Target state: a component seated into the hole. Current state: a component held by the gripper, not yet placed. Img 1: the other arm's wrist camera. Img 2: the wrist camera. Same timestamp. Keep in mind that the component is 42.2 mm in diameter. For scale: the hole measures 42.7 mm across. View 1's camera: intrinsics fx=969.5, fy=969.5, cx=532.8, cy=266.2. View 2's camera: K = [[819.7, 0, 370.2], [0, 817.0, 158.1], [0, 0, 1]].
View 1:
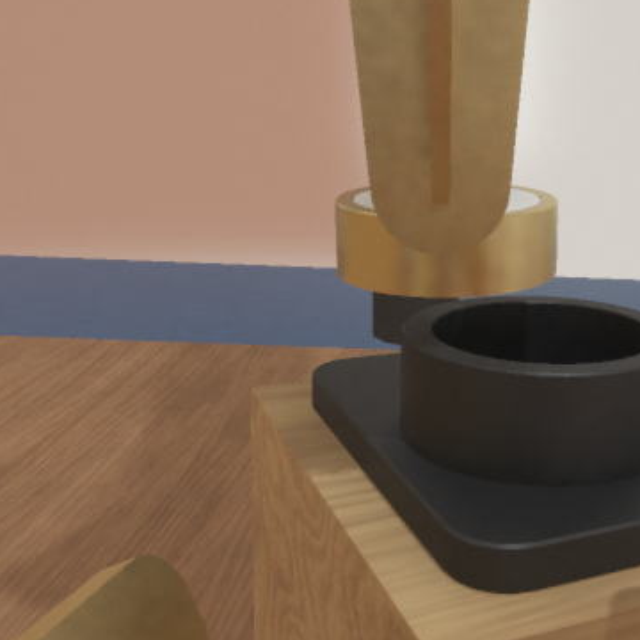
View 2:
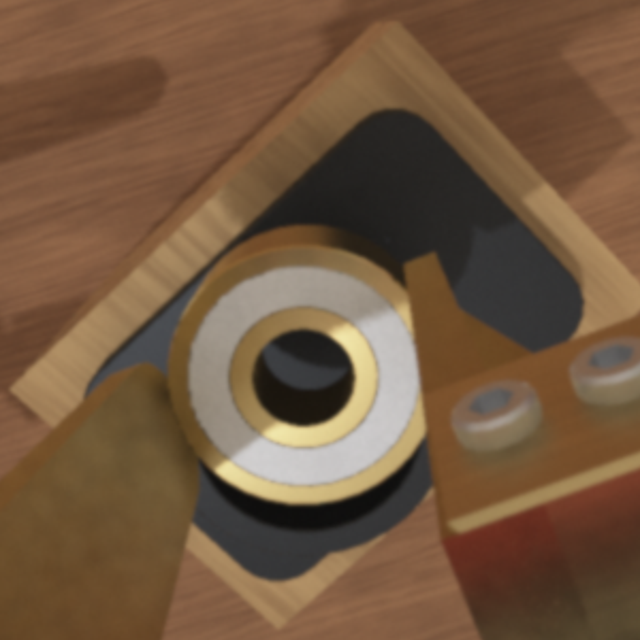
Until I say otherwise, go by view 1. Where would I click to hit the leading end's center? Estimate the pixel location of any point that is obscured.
[447, 268]
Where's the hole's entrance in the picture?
[544, 329]
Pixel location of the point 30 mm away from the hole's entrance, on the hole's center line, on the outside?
[551, 171]
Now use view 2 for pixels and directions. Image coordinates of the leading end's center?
[309, 345]
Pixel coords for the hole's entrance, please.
[308, 426]
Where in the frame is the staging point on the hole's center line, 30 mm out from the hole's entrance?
[303, 523]
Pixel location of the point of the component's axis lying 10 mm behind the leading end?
[305, 368]
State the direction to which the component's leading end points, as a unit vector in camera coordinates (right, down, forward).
[-0.02, -0.14, 0.99]
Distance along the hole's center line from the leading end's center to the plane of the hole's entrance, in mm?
10 mm
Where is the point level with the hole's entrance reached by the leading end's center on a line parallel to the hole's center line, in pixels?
[310, 324]
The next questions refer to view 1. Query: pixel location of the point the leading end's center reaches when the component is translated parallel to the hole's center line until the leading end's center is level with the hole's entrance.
[446, 316]
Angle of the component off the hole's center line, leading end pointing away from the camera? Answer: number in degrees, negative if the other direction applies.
2
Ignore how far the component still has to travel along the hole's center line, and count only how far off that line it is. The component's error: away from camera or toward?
Away from the camera.
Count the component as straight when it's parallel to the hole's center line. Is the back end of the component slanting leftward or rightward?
It slants leftward.
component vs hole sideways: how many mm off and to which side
19 mm, left
